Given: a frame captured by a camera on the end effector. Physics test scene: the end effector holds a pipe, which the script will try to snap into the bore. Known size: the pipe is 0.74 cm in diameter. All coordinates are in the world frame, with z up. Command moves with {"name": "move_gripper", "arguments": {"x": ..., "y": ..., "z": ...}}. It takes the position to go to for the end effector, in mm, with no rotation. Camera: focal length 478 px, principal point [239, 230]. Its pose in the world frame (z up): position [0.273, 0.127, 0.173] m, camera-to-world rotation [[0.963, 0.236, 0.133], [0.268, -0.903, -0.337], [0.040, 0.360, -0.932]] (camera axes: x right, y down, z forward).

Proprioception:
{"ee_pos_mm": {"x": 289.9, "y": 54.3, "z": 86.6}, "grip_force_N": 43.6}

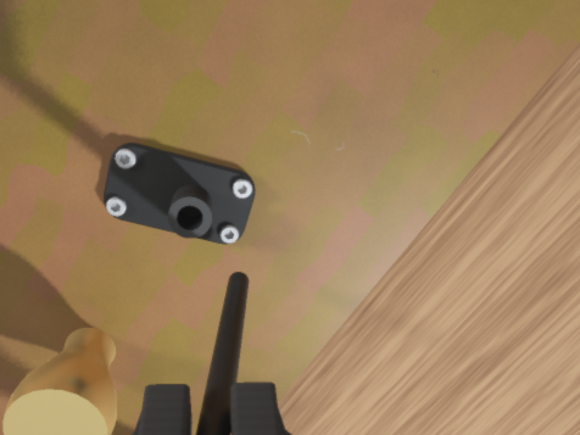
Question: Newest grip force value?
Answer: 43.6 N
